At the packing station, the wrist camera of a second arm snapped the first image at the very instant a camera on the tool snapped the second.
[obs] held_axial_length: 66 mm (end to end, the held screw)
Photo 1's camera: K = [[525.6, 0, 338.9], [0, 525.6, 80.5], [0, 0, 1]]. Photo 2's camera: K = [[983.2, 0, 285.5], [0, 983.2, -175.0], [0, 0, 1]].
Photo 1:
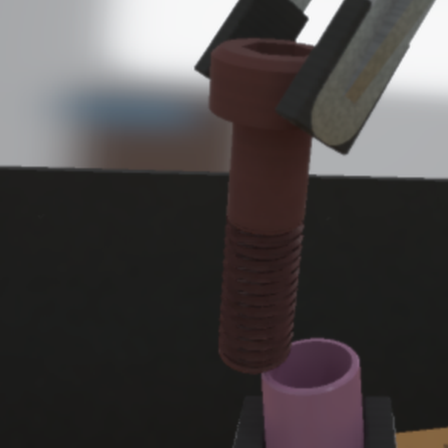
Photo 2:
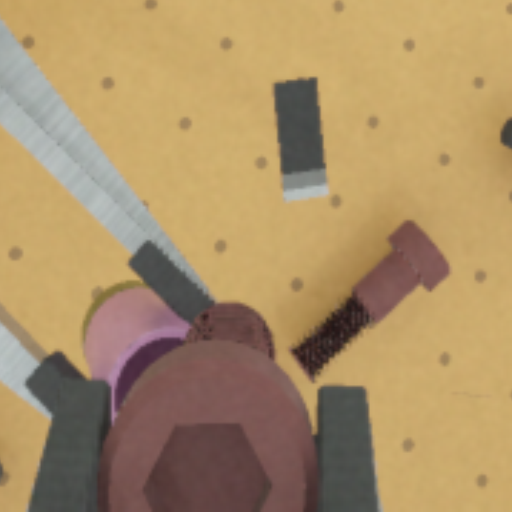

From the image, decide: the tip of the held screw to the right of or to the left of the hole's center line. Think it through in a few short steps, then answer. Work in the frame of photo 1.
Tip at (254, 347), hole at (310, 362)
Gap along the axis ≈ 2.0 mm
Pushed straight in, it lands at (255, 356)
Its miss has a component of 54.6 px to the left
Scale that way ≈ 4.77 px/mm
Offset = 54.6 / 4.77 = 11.4 mm
Answer: left
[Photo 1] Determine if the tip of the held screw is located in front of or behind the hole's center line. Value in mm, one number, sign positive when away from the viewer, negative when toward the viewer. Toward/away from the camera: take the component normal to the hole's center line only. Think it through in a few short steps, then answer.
Photo 1: tip at (254, 347), hole at (310, 362)
Photo 2: tip at (229, 348), hole at (165, 393)
Let g be the gap along the axis, d the offset away from photo 1's camera, and s the offset to the right in photo 1
s ≈ -11.4 mm
In photo 1 it looks 4.0 mm out along the axis: 0.87 g + 0.49 d + 0.03 s = 4.0
In photo 2 it looks 1.0 mm out along the axis: 0.3 g + 0.88 d + 0.37 s = 1.0
Solving: g = 2.0 mm, d = 5.2 mm
Answer: +5.2
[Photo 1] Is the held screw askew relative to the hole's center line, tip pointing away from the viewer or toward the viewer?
away
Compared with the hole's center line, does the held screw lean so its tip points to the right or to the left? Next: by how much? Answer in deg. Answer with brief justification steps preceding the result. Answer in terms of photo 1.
Tip at (254, 347)
50 mm back along its center line: (273, 127)
If it were straight, that would be at (240, 116)
The difference has a component of 33.2 px to the right
At about 4.98 px/mm, that's 33.2 / 4.98 = 6.7 mm
Its back end leans asin(6.7 / 50) = 8° that way, so its tip points to the left
Answer: left, 8°
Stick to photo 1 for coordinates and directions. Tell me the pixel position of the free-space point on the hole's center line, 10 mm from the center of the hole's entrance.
(307, 315)
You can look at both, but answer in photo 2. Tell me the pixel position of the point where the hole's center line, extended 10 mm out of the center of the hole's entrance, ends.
(175, 410)
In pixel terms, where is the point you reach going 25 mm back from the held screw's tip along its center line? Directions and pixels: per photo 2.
(223, 387)
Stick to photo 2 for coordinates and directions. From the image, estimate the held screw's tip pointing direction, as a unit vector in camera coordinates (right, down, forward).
[-0.02, 0.28, 0.96]
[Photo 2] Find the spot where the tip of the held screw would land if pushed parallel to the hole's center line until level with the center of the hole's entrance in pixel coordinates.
(226, 346)
